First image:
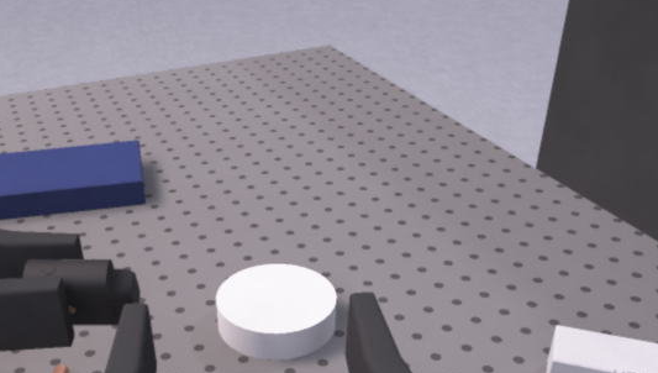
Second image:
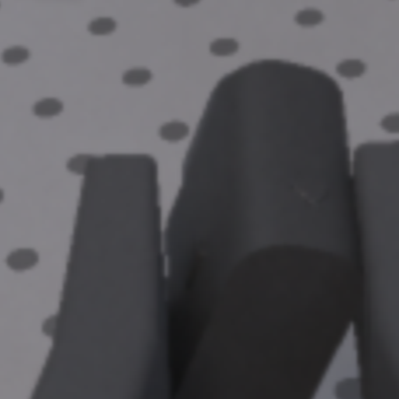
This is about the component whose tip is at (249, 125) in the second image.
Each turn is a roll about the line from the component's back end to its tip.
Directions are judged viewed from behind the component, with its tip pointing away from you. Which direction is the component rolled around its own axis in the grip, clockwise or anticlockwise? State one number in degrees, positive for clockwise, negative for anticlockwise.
+20

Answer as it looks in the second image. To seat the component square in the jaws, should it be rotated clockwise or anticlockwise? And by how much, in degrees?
anticlockwise, 20°

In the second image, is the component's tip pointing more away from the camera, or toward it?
away
